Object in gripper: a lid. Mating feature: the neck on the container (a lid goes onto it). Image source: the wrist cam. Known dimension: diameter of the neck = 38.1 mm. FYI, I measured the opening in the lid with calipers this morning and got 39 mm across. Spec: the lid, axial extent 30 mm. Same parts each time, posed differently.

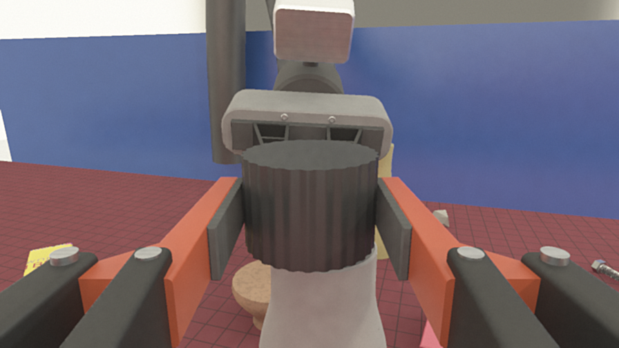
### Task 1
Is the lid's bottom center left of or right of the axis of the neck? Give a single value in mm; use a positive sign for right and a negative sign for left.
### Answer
-5
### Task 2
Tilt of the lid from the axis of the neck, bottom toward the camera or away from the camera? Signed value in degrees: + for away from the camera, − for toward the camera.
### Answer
0
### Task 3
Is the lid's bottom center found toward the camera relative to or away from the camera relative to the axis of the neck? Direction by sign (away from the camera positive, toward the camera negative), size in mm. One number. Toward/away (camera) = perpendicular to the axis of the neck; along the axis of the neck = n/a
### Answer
-6
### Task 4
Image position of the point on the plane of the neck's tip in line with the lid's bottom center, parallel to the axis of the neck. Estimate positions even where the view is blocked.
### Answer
(310, 251)

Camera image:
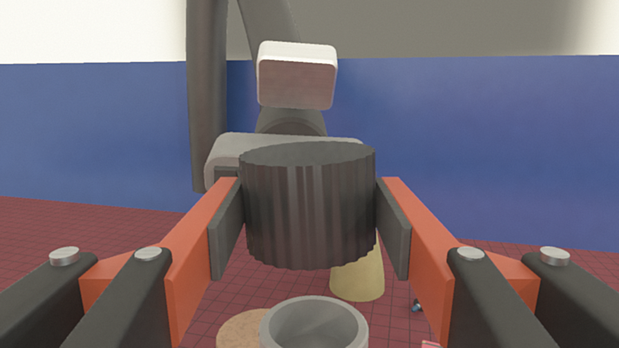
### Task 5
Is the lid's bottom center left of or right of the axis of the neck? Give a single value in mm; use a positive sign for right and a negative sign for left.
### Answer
-1
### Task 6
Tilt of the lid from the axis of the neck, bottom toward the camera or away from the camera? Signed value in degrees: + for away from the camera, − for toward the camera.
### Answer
0
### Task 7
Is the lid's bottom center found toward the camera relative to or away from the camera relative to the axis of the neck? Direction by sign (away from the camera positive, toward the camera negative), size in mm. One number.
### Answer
3
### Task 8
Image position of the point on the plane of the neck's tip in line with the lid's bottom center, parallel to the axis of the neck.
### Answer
(311, 319)

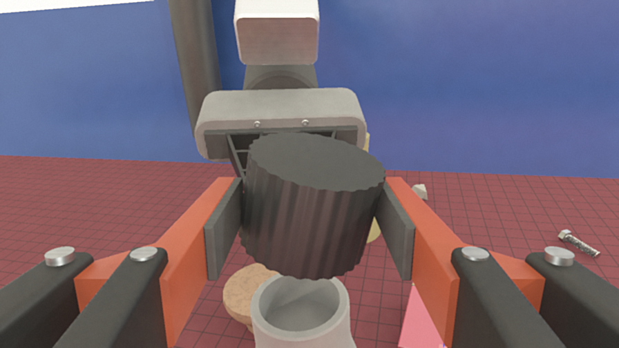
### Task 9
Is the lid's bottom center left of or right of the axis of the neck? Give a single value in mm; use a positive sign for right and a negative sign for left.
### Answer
3
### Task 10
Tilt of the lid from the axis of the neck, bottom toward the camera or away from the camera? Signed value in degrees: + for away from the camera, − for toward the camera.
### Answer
2
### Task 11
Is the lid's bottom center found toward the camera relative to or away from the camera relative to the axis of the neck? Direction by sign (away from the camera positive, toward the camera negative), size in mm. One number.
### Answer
-3
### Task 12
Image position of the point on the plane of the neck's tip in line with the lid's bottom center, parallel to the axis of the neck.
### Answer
(307, 303)

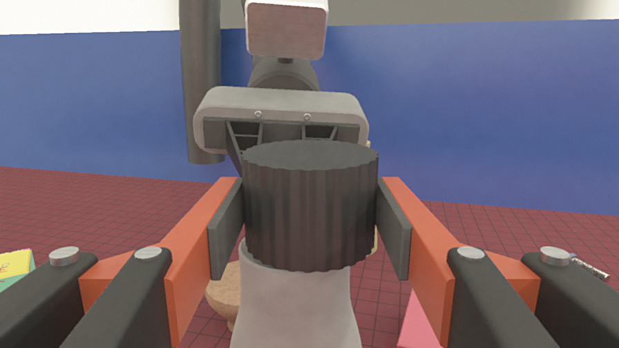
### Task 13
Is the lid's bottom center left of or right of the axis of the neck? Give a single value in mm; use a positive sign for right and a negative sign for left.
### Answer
5
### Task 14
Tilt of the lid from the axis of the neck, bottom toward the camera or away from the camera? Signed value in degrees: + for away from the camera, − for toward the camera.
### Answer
0
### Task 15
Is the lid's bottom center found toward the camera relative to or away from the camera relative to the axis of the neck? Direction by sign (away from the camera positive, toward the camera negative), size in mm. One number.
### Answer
-1
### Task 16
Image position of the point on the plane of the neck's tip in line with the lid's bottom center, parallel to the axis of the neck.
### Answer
(309, 244)

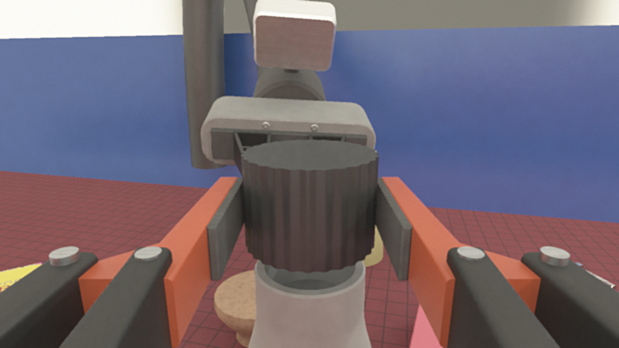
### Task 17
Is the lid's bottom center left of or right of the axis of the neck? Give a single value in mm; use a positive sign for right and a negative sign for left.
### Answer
0
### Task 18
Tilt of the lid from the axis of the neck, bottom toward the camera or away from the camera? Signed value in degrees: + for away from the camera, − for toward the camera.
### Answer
0
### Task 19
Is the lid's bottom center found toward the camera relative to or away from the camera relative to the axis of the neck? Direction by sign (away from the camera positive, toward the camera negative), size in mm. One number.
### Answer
0
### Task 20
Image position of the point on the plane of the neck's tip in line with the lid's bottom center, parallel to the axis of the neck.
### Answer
(309, 264)

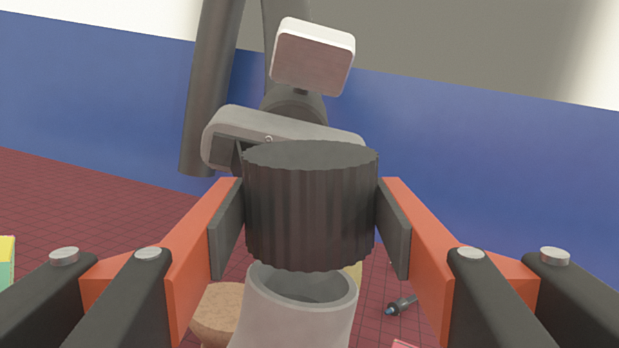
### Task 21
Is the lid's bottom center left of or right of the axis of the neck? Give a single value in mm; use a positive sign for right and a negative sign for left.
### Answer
0
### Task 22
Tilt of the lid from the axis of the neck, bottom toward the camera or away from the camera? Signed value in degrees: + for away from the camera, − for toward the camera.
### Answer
5
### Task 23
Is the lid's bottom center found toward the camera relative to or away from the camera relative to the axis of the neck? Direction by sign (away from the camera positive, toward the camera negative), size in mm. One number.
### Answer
3
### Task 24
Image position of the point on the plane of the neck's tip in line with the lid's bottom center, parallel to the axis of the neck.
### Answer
(303, 273)

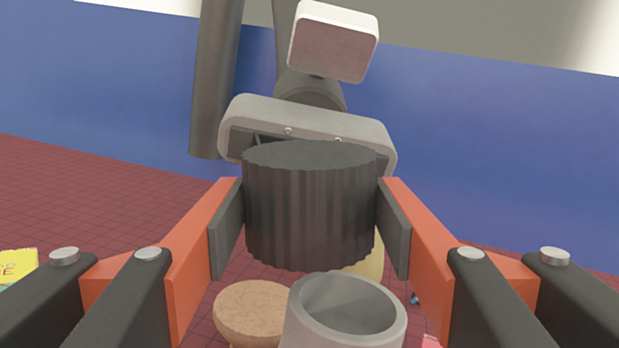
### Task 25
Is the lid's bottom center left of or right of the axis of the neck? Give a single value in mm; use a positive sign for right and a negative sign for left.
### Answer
-16
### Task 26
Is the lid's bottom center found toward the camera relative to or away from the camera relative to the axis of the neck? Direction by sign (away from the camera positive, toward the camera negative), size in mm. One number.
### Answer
10
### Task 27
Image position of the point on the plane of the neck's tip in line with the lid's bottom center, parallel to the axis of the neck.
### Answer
(304, 275)

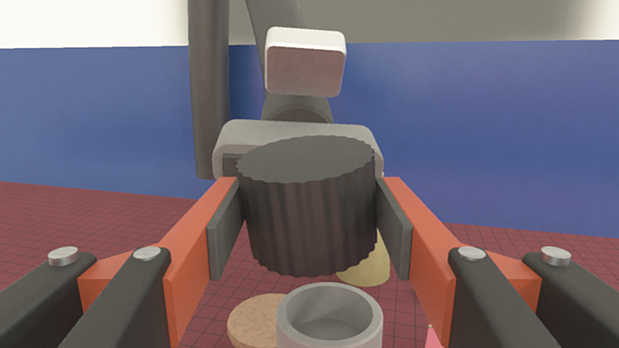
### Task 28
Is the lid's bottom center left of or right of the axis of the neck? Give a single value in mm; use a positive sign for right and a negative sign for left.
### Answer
-6
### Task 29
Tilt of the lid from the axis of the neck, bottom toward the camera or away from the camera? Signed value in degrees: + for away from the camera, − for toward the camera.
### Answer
6
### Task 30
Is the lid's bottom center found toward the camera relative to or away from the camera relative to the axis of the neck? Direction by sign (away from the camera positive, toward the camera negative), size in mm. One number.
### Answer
2
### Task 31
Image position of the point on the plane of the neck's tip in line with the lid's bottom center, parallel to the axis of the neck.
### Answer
(313, 307)
